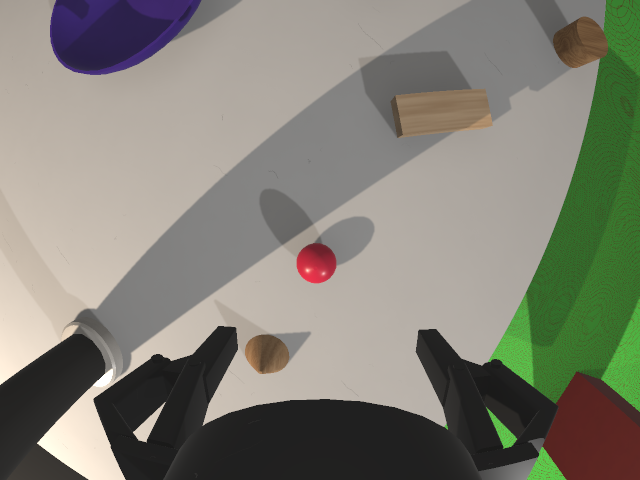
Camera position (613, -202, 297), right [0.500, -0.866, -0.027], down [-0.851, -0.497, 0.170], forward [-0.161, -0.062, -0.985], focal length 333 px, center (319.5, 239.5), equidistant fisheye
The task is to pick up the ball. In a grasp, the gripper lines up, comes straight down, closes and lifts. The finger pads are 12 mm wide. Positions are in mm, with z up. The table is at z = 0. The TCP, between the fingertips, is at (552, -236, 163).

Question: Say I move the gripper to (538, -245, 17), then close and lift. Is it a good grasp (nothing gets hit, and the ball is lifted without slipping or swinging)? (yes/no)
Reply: no

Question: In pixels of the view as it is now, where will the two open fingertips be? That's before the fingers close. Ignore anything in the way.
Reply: (283, 281) and (375, 282)

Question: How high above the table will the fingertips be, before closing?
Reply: 17 mm

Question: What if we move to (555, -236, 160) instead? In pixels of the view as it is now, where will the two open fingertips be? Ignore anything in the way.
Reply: (241, 331) and (418, 333)

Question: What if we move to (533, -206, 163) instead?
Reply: (169, 336) and (340, 346)

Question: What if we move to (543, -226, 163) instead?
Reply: (210, 342) and (387, 348)

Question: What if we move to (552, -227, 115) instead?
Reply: (245, 295) and (385, 297)

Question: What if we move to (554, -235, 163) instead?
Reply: (237, 334) and (418, 337)

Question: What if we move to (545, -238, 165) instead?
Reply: (233, 354) and (411, 357)

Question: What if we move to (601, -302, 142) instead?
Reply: (408, 305) and (540, 299)

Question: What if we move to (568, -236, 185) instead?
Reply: (238, 334) and (452, 335)
